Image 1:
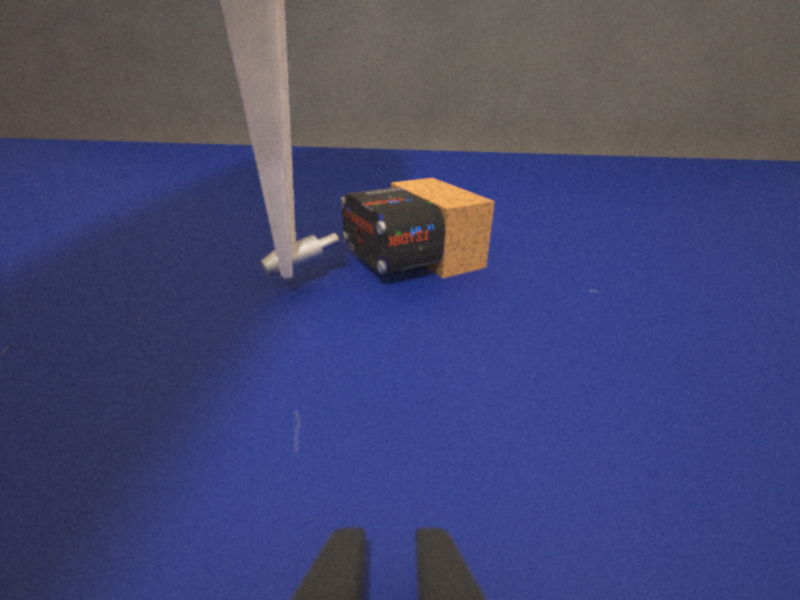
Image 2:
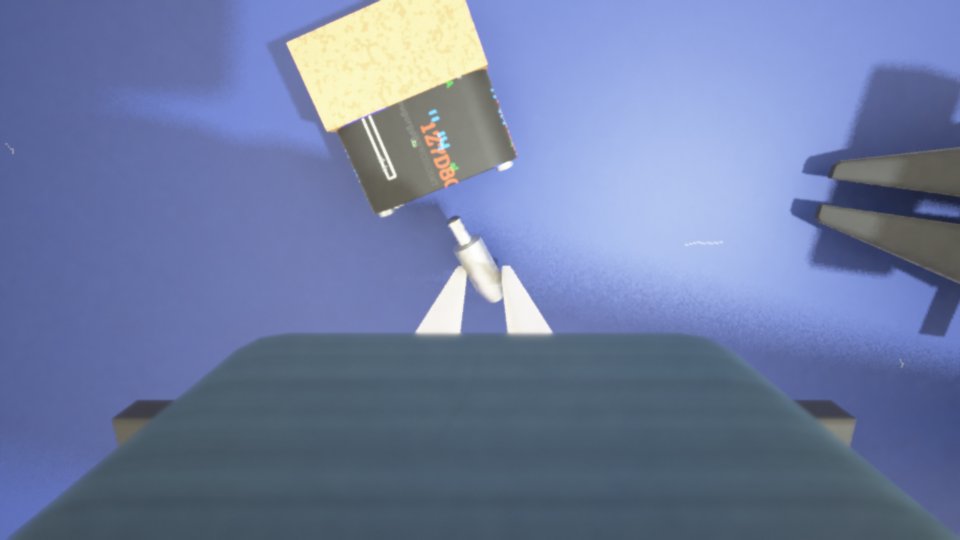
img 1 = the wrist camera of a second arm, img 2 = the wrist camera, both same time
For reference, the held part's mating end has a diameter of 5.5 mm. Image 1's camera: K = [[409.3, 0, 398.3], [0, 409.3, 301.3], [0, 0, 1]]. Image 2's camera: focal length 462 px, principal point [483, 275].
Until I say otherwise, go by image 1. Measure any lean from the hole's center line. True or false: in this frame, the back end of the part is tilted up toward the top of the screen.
False

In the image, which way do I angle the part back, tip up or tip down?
Tip down

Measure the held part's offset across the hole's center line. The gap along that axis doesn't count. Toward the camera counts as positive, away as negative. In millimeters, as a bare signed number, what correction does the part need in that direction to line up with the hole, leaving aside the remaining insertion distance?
-1.8

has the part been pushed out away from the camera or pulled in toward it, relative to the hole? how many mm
pulled in toward the camera, 1.8 mm

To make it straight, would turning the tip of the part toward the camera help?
Yes

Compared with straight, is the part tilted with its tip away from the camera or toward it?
It's tilted with its tip away from the camera.
